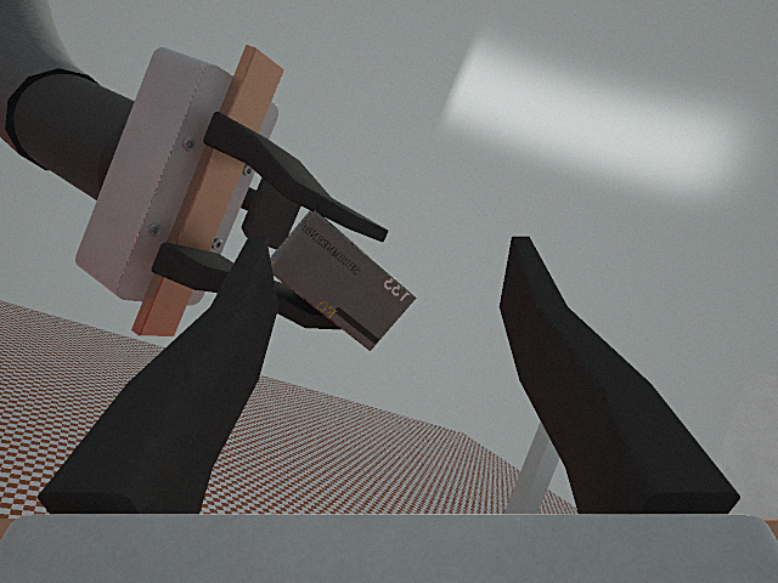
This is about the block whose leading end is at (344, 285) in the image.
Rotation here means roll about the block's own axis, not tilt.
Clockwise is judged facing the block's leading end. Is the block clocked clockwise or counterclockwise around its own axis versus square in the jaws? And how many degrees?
Clockwise, 16°
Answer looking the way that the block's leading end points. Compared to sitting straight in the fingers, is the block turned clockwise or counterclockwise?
Counterclockwise
